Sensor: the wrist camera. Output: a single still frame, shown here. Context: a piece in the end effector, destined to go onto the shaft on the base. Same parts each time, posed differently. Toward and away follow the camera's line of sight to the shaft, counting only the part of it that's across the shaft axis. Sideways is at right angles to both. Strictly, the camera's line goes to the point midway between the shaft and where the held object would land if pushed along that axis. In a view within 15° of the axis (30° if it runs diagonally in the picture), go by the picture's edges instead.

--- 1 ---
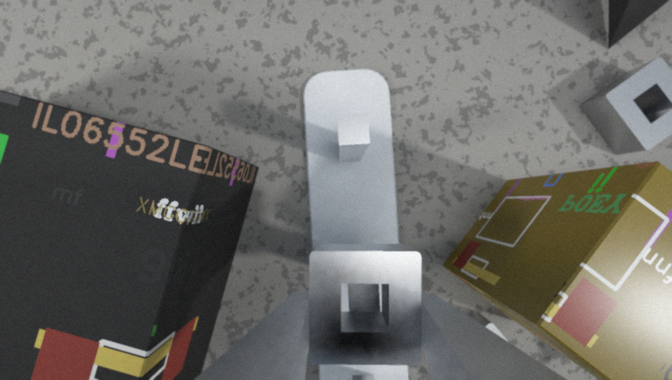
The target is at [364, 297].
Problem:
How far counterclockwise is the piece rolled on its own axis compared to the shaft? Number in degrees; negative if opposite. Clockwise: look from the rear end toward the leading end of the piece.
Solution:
-3.6

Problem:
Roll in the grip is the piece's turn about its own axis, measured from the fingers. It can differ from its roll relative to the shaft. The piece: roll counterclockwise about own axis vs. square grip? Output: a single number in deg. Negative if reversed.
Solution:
0.0

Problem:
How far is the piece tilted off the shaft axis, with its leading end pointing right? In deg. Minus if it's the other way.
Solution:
0.0

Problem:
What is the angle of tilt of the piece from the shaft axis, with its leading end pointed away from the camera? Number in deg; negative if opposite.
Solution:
0.0

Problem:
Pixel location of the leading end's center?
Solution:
[361, 291]

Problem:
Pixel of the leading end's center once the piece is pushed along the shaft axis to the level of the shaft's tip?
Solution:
[360, 289]

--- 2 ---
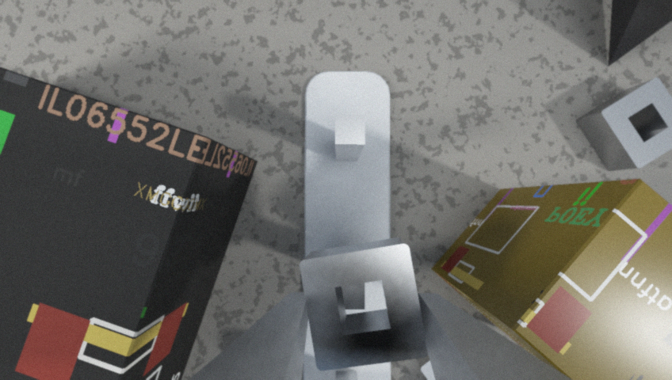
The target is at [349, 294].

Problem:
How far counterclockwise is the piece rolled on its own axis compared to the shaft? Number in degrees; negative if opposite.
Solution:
10.2

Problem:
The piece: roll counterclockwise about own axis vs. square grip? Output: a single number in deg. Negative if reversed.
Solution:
10.1

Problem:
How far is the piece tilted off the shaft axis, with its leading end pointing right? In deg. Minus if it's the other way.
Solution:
4.5

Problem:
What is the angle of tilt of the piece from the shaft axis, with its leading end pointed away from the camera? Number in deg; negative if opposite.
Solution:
0.9

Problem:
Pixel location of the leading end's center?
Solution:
[362, 291]

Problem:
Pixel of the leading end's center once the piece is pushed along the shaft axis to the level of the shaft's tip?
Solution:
[361, 287]

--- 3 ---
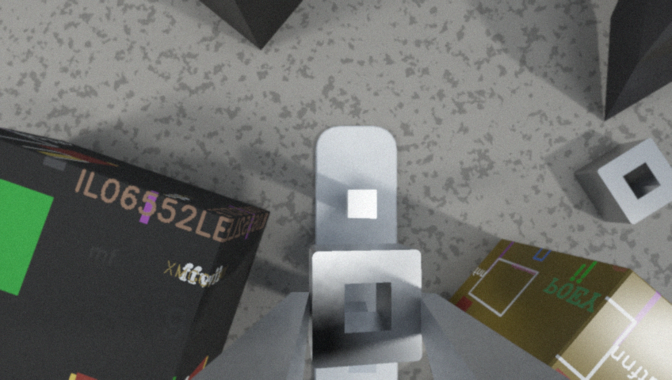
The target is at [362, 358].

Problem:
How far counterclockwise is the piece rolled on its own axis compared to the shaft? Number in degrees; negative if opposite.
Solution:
0.0

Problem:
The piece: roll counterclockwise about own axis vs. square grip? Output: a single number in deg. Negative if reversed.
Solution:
0.1

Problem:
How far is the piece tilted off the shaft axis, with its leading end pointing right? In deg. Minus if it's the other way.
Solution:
-9.2

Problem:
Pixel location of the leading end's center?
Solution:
[356, 291]

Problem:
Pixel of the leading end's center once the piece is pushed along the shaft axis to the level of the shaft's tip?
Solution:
[354, 281]

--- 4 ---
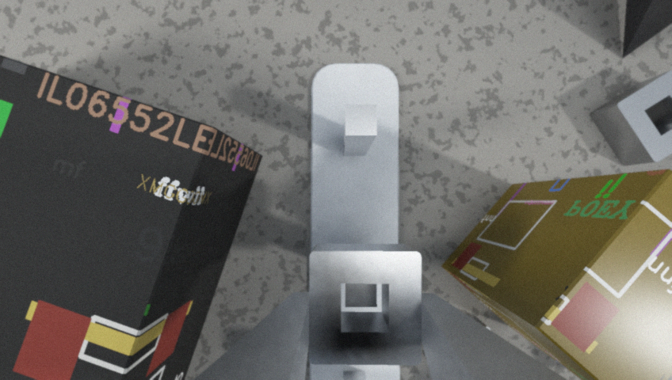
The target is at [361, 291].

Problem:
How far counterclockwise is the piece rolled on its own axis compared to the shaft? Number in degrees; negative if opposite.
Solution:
0.0

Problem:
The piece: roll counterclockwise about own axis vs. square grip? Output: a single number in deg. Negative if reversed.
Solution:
0.0

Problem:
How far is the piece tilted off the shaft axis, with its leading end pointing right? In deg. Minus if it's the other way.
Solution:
0.0

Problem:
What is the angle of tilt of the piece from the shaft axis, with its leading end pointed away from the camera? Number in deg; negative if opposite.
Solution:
0.0

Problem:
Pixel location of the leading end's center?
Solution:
[361, 291]

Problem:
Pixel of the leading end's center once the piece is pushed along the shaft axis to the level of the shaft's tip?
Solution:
[361, 291]

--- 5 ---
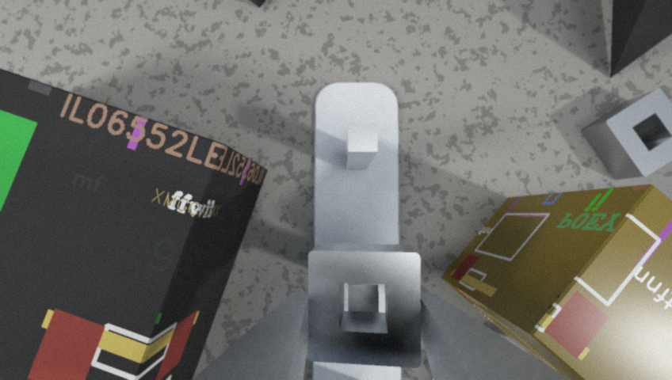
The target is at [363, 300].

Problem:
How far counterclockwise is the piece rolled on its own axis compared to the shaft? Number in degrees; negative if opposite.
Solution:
0.0

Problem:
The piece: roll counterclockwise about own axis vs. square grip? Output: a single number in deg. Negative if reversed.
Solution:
0.1

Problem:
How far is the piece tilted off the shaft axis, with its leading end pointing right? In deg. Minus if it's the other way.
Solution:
6.4

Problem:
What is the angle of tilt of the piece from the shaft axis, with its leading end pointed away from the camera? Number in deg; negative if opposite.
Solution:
-0.7

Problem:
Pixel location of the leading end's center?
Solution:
[364, 291]

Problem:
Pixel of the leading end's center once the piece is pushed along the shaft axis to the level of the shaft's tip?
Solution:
[363, 287]

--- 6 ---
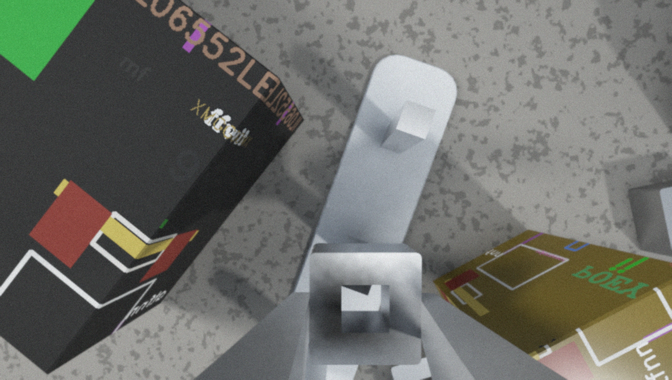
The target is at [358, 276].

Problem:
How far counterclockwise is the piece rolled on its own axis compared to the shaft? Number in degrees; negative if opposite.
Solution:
19.7

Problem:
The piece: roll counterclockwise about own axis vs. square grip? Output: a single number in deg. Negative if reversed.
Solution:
0.0

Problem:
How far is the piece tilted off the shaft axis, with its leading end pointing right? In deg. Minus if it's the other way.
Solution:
-2.2

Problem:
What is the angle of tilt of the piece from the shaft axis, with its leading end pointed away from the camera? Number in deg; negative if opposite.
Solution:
0.0

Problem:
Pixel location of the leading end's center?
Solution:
[360, 290]

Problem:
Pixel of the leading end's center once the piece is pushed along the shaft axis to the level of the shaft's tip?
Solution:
[359, 286]

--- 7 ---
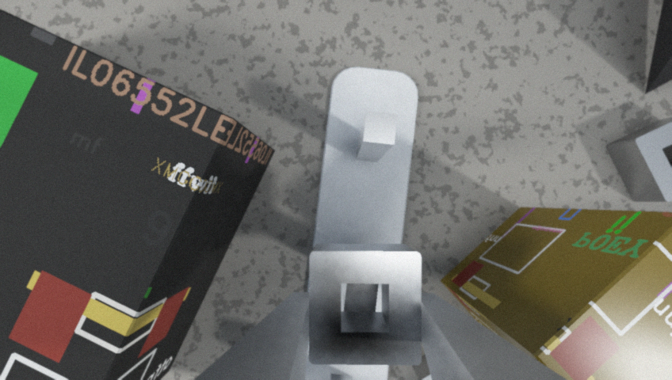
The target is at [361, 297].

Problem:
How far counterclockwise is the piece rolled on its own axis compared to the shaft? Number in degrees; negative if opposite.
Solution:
6.5

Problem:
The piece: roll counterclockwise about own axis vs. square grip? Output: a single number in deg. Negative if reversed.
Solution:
0.0

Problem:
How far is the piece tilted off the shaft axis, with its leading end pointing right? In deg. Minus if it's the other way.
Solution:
0.0

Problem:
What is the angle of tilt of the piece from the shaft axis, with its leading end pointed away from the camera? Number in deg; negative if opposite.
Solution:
0.0

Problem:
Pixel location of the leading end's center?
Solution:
[361, 291]

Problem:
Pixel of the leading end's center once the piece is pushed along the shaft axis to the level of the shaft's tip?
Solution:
[361, 291]

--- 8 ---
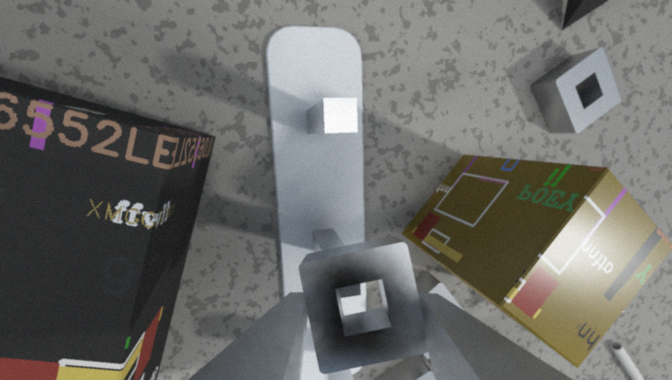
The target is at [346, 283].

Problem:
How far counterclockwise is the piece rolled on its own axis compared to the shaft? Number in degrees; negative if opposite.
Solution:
8.6

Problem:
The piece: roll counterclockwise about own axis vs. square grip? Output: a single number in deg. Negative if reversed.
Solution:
12.1

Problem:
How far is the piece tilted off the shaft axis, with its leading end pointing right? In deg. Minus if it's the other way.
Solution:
5.7

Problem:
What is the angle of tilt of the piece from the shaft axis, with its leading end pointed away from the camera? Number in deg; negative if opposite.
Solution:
16.6

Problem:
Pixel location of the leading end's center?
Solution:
[359, 291]

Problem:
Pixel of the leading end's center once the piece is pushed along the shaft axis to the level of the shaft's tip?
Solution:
[354, 282]
